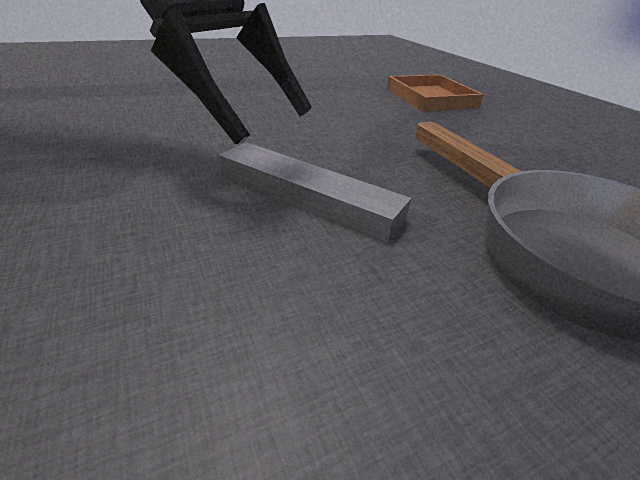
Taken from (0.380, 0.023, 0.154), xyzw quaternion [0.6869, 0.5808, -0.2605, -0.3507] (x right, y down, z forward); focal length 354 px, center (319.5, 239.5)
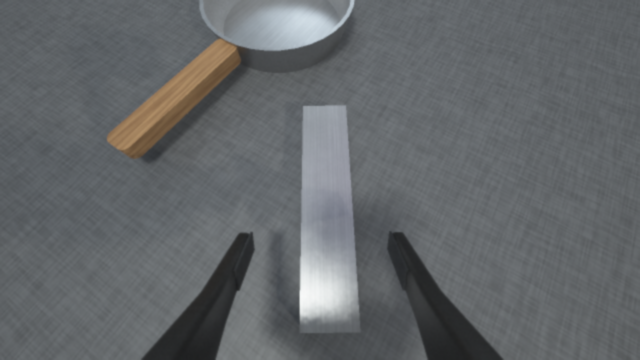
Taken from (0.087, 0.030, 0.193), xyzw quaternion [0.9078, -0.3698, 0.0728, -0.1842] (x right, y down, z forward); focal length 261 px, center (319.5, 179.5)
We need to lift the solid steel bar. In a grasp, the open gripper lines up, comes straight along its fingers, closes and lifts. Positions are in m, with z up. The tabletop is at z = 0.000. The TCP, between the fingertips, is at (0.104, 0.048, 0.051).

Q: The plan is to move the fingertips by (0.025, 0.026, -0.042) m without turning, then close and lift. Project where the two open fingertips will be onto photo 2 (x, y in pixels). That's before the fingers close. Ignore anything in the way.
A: (271, 201) and (369, 200)

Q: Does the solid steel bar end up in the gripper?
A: Yes.

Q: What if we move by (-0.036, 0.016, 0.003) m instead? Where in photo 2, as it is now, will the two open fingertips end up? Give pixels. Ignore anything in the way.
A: (177, 267) and (319, 266)

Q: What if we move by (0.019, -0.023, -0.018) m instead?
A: (310, 250) and (431, 249)

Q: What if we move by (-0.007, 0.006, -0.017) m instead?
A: (244, 247) and (365, 246)
